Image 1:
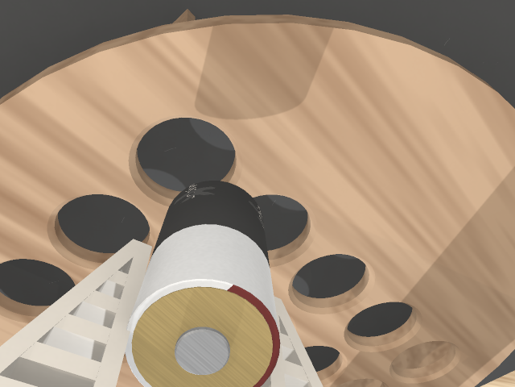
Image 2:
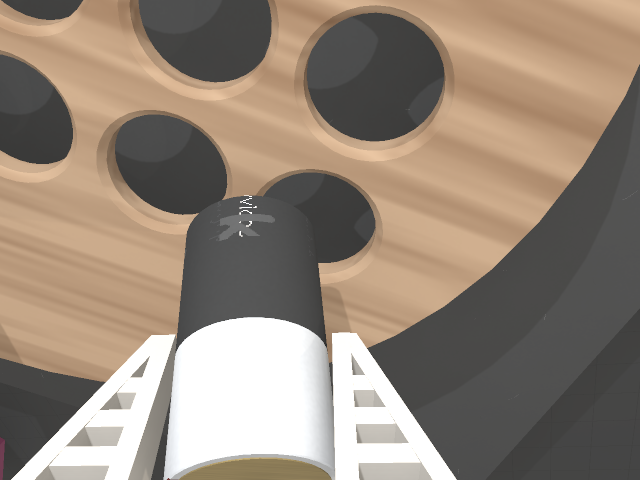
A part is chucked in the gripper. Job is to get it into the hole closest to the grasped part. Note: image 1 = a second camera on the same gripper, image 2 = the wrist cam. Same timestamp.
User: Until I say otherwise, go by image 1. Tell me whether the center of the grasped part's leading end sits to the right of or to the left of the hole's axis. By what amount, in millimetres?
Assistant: right, 7.2 mm

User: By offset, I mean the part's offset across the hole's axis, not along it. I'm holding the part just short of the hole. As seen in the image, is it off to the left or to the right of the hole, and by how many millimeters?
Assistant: To the right, 7.2 mm

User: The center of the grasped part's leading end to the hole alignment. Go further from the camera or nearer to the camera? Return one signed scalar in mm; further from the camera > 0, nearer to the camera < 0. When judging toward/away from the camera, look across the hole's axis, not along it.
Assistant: -10.1

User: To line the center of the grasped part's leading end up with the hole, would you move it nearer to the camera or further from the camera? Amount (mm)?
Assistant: nearer, 10.1 mm

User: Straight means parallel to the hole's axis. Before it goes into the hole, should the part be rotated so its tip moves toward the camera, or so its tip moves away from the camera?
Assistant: It should be rotated so its tip moves toward the camera.

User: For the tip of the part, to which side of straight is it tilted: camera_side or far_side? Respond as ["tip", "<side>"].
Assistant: ["tip", "far_side"]

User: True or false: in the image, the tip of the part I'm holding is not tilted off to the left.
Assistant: True

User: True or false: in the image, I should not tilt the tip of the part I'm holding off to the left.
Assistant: False
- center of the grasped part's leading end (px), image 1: (214, 226)
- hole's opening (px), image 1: (186, 165)
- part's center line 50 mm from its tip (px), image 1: (202, 348)
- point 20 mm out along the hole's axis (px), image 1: (185, 211)
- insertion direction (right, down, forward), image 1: [-0.11, -0.60, 0.79]
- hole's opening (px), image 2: (314, 230)
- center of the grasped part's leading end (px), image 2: (251, 241)
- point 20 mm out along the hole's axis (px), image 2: (301, 284)
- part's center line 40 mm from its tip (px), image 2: (252, 427)
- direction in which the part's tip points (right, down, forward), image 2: [-0.08, -0.73, 0.67]
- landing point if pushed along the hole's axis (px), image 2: (265, 205)
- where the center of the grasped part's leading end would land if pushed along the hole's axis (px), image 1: (212, 194)
